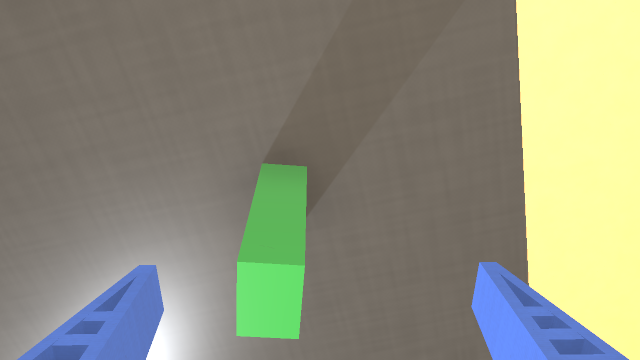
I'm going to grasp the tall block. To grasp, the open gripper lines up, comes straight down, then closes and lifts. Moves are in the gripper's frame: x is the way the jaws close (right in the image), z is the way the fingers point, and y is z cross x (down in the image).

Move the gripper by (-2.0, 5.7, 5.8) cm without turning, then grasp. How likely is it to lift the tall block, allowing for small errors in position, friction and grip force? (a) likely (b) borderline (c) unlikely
c

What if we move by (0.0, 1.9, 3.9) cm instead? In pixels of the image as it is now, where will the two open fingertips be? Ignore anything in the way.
(202, 259) and (430, 257)

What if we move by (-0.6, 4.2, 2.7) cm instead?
(184, 337) and (413, 334)

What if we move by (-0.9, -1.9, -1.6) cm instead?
(72, 263) and (468, 259)

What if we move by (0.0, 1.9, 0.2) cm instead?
(172, 340) and (463, 337)

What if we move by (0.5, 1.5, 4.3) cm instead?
(219, 244) and (444, 242)
